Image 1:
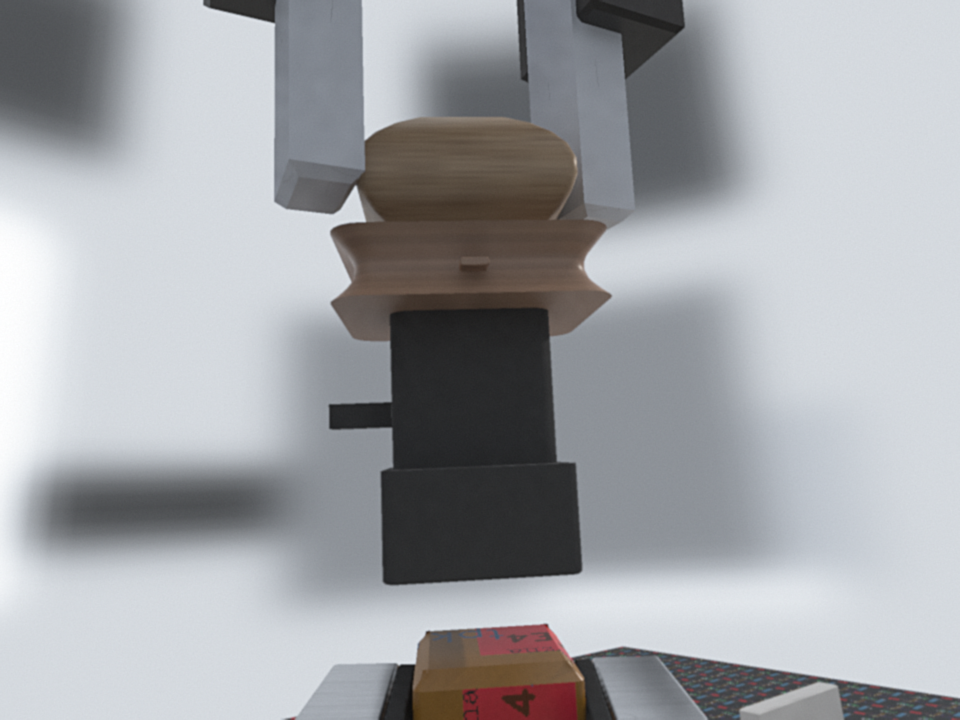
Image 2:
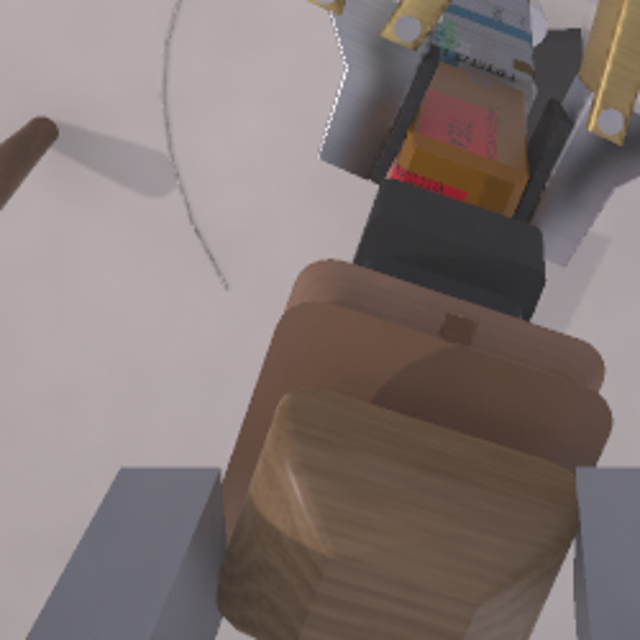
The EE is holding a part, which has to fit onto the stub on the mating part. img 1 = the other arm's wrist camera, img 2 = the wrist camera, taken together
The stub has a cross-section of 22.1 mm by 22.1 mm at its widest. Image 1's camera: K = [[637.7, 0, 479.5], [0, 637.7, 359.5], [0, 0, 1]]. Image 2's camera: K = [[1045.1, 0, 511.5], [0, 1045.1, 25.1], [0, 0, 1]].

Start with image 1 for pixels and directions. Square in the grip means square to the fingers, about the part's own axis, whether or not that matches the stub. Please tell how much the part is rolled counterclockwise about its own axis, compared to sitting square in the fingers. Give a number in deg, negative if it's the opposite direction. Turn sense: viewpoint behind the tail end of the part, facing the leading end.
-20
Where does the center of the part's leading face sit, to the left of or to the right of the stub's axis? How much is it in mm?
left, 2 mm
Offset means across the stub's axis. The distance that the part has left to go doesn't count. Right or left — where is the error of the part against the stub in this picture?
Left
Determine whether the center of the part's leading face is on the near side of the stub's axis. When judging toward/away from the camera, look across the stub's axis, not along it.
no
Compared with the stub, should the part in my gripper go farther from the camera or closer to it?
It should go closer to the camera.
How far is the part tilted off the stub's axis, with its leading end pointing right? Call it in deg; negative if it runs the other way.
0
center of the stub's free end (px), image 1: [492, 644]
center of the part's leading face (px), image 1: [477, 563]
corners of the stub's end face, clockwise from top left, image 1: [425, 630], [547, 622], [572, 661], [422, 671]
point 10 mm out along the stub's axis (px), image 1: [489, 572]
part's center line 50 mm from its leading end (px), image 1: [465, 253]
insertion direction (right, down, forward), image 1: [0.04, 0.99, -0.14]
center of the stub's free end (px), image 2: [447, 212]
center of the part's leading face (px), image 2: [437, 275]
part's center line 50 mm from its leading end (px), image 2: [407, 479]
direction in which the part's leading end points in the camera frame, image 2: [0.00, -0.24, 0.97]
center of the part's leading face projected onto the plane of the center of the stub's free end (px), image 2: [441, 247]
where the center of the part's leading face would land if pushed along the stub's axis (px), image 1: [480, 632]
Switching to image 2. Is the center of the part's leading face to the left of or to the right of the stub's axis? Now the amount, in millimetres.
0 mm
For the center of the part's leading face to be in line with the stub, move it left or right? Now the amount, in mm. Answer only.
0 mm
